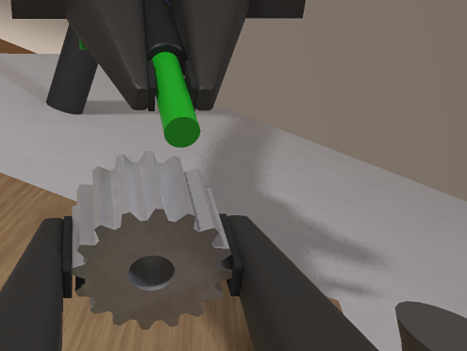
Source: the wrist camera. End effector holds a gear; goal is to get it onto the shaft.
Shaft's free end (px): (182, 132)
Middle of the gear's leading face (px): (142, 210)
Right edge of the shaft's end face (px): (200, 129)
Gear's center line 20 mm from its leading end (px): (151, 271)
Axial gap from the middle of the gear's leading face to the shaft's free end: 23.4 mm
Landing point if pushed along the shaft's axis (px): (135, 155)
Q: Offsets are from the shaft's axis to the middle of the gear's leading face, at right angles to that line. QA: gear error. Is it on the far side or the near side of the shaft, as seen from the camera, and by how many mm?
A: Far side, 4.2 mm
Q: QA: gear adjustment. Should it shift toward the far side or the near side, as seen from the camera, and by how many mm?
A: Near side, 4.2 mm
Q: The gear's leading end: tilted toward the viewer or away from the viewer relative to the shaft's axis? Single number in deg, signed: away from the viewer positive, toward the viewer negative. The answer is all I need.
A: 1
